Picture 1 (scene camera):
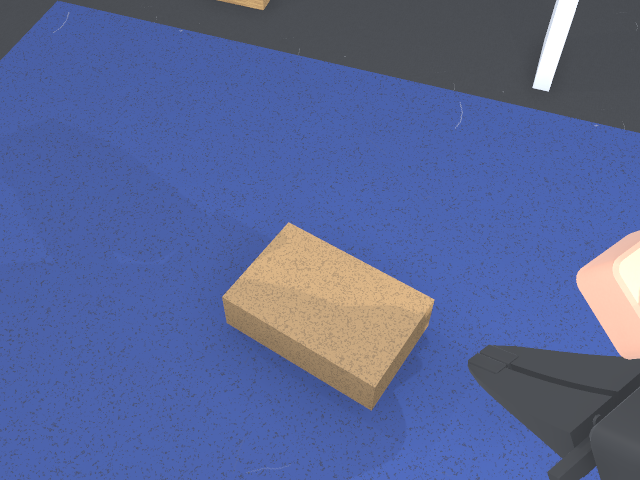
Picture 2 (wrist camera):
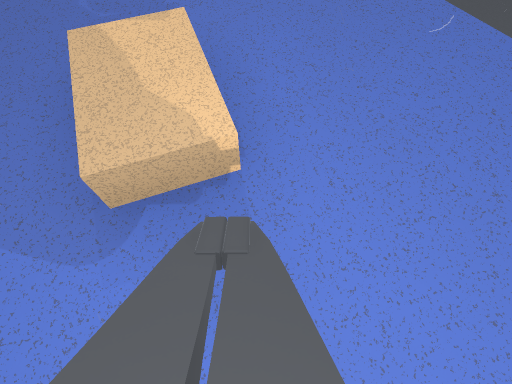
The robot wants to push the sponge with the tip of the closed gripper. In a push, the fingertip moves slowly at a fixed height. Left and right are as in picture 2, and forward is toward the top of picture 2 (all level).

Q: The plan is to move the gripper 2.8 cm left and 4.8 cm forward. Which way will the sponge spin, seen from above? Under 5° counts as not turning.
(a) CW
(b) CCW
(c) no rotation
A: c

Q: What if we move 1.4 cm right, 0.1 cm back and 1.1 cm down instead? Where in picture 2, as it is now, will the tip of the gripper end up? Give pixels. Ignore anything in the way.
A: (266, 238)

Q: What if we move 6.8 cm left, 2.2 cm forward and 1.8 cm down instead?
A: (81, 196)
